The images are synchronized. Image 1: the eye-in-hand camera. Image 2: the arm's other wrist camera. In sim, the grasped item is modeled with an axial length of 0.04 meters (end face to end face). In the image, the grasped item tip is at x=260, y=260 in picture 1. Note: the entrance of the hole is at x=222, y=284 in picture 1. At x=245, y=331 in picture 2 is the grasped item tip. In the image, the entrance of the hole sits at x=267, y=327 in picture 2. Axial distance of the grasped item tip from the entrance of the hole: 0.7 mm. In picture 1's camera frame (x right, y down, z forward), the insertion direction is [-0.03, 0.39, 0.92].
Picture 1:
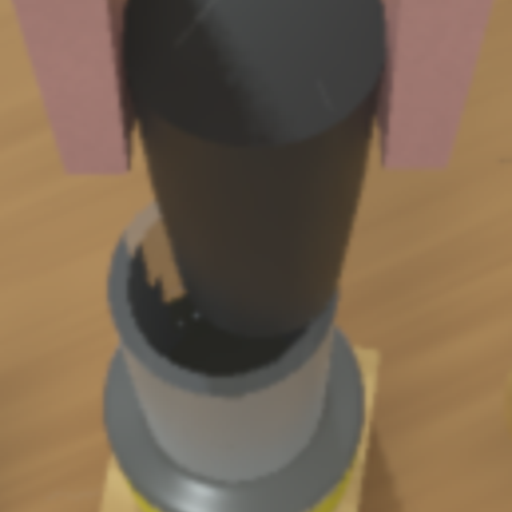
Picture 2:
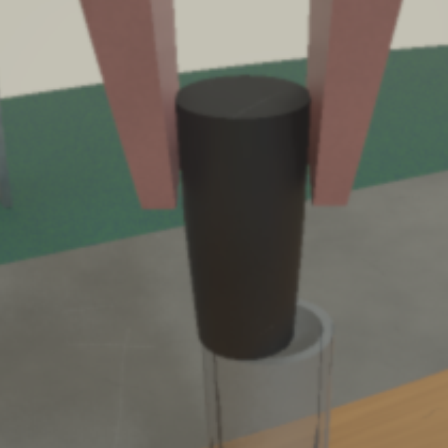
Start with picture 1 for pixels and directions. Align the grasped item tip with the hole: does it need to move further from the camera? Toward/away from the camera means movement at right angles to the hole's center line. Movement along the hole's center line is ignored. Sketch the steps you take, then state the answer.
Picture 1: leading end at x=260, y=260, hole at x=222, y=284
Picture 2: leading end at x=245, y=331, hole at x=267, y=327
Let g be the gap along the axis, d the offset away from picture 1's camera, and s the offset to the right in picture 1
s ≈ 3.7 mm
In picture 1 it looks 1.9 mm out along the axis: 0.33 g + 0.94 d - 0.04 s = 1.9
In picture 2 it looks -0.6 mm out along the axis: 0.85 g - 0.53 d - 0.04 s = -0.6
Solving: g = 0.7 mm, d = 1.9 mm
So: no
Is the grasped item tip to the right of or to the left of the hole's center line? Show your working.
Leading end at x=260, y=260, hole at x=222, y=284
Gap along the axis ≈ 0.7 mm
Pushed straight in, it lands at x=260, y=262
Its miss has a component of 38.3 px to the right
Scale that way ≈ 10.46 px/mm
Offset = 38.3 / 10.46 = 3.7 mm
So: right
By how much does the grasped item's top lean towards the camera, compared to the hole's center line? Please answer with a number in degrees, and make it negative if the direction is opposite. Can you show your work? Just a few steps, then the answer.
If it were straight, the grasped item would be seen about 20° from end-on
It's seen about 24° from end-on
Its top leans 24 - 20 = 4° further from the camera, so its leading end points nearer to the camera
So: -4
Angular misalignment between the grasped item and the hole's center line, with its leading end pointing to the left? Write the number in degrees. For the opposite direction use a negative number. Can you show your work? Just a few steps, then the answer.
Leading end at x=260, y=260
30 mm back along its center line: x=255, y=100
If it were straight, that would be at x=258, y=124
The difference has a component of 1.1 px to the left
At about 13.13 px/mm, that's 1.1 / 13.13 = 0.1 mm
Its top leans asin(0.1 / 30) = 0° that way
So: 0
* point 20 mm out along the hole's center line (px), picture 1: x=215, y=204
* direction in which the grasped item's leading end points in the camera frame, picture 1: [-0.02, 0.45, 0.89]
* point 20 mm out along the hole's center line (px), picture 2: x=266, y=217
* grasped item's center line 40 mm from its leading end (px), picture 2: x=243, y=95
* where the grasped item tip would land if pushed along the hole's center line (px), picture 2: x=246, y=334
